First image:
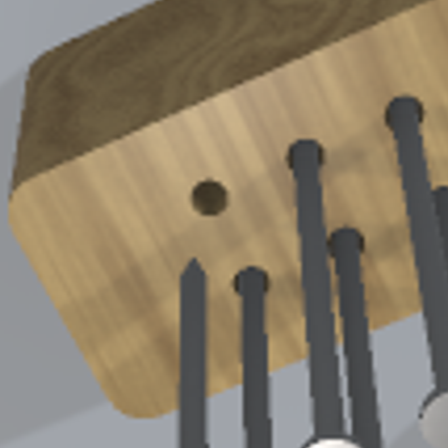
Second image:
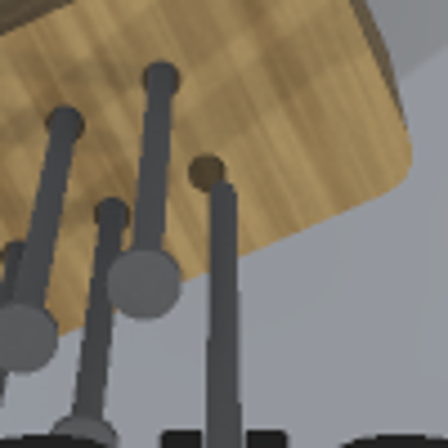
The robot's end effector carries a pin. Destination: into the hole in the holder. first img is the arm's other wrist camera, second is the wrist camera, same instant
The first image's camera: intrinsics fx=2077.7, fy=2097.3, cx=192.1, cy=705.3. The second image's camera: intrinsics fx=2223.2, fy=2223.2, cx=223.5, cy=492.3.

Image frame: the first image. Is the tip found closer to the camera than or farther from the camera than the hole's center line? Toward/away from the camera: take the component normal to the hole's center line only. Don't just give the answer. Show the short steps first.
The first image: tip at [193, 258], hole at [209, 198]
The second image: tip at [222, 181], hole at [206, 173]
Let g be the gap along the axis, d the offset away from the first image's camera, and s the offset to the right in the first image
s ≈ -1.3 mm
In the first image it looks 4.6 mm out along the axis: 0.45 g + 0.89 d + 0.01 s = 4.6
In the second image it looks 0.6 mm out along the axis: 0.32 g - 0.95 d + 0.02 s = 0.6
Solving: g = 6.9 mm, d = 1.7 mm
Answer: Farther

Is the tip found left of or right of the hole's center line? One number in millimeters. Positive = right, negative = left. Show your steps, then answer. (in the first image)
Tip at [193, 258], hole at [209, 198]
Gap along the axis ≈ 6.9 mm
Pushed straight in, it lands at [193, 217]
Its miss has a component of 15.7 px left
Scale that way ≈ 12.21 px/mm
Offset = 15.7 / 12.21 = 1.3 mm
Answer: -1.3
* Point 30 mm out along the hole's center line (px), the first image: [211, 397]
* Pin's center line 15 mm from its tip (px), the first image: [193, 358]
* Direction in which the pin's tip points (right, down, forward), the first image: [0.00, -0.65, 0.76]
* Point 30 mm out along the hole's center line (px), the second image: [204, 313]
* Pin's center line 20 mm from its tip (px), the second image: [223, 274]
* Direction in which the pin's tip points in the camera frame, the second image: [0.00, -0.45, 0.89]
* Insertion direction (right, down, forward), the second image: [0.00, -0.45, 0.89]
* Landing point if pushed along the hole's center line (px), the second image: [222, 153]
